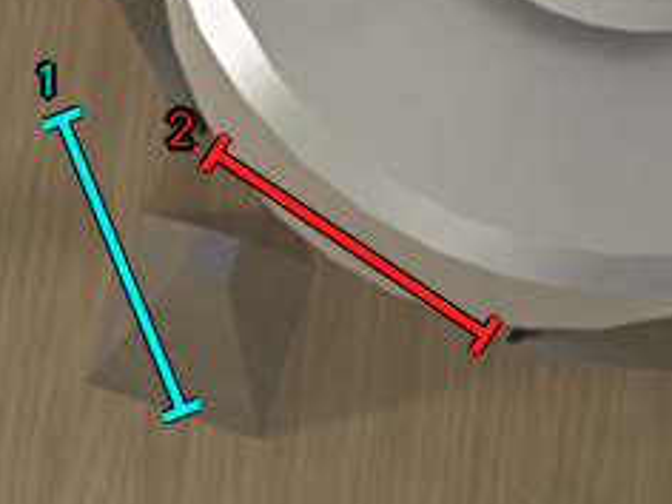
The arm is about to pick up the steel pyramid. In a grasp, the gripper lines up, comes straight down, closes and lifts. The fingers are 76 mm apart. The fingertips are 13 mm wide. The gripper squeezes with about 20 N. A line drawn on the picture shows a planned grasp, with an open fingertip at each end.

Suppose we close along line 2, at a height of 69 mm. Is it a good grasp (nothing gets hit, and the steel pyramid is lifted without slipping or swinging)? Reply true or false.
false
